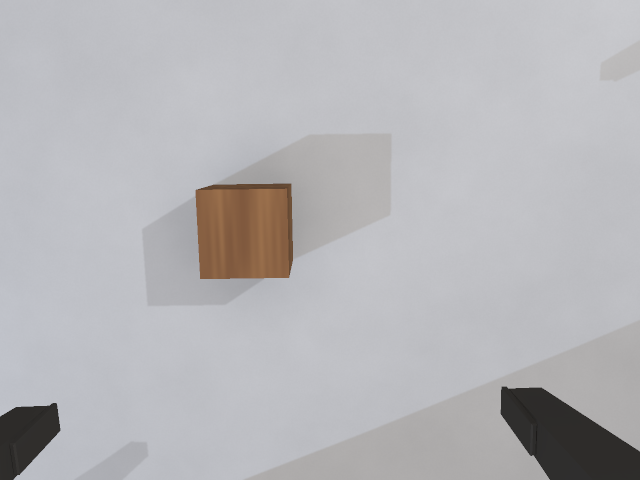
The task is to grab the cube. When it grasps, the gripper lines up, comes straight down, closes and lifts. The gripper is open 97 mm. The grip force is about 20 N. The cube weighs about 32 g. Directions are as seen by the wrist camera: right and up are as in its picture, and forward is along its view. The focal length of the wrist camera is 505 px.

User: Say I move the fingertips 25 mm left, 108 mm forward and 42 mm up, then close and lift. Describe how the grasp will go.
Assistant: It's held firmly, and lifts cleanly.

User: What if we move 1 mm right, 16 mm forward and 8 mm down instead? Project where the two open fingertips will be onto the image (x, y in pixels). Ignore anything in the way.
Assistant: (95, 424) and (481, 409)
